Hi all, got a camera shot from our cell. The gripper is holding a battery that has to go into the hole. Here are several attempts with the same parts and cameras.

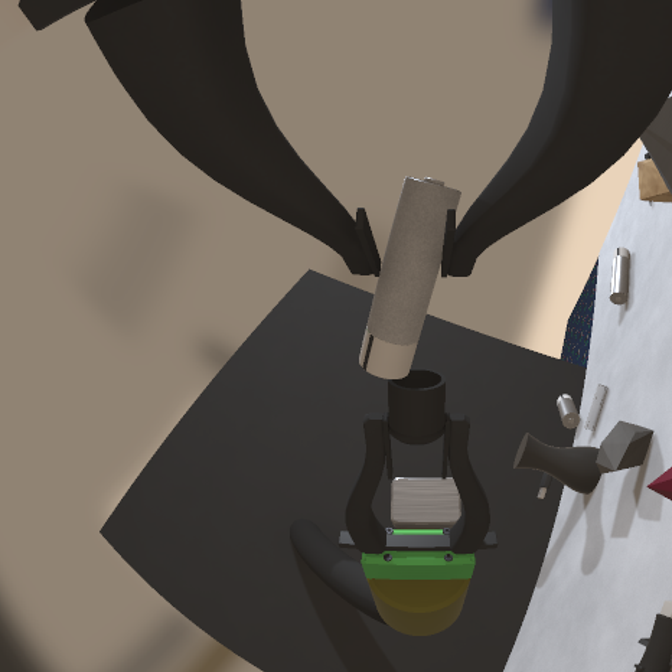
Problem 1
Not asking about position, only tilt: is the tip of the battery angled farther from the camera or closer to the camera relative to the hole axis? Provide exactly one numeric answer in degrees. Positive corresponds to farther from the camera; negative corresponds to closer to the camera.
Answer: 8
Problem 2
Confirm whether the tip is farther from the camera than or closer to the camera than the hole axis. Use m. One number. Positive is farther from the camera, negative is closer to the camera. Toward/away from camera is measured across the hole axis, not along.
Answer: -0.0060
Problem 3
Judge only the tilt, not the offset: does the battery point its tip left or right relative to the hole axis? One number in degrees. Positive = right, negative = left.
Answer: -14
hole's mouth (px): [416, 378]

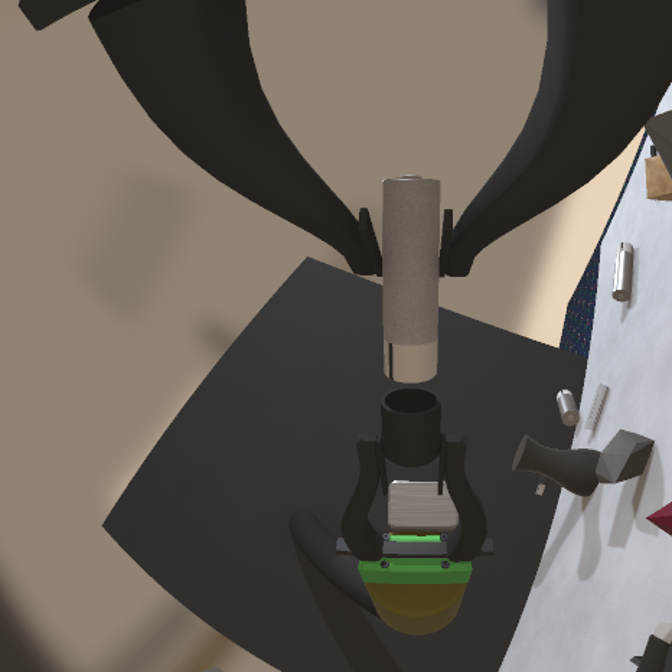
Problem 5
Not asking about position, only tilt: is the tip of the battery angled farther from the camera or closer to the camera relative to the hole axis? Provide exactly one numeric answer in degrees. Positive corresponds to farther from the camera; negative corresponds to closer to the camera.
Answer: 1
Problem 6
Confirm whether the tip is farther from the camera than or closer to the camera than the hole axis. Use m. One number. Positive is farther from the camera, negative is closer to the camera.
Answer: 0.0000
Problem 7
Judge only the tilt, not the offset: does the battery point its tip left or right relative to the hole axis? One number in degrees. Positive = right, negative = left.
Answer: 0
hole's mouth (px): [410, 400]

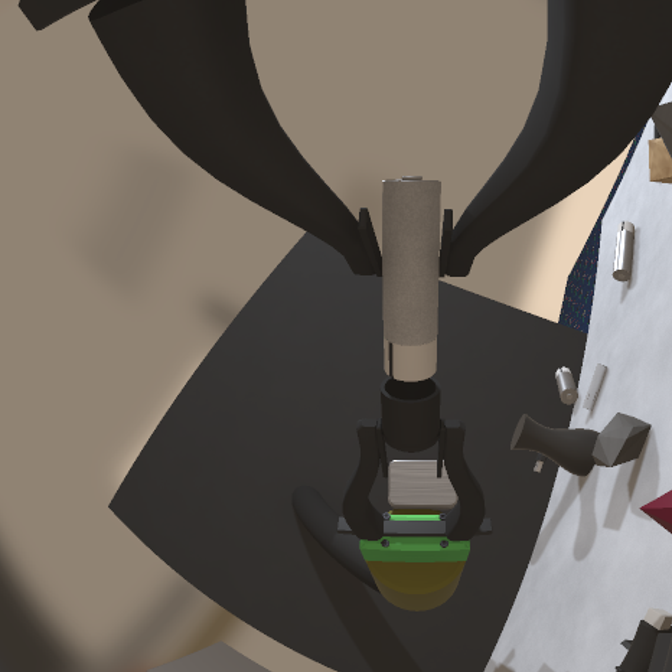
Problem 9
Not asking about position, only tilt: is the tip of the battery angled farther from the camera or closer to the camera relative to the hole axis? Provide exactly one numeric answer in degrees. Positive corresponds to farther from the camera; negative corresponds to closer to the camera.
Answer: 0
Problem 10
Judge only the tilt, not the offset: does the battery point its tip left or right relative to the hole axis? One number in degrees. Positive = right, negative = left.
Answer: 0
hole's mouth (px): [410, 386]
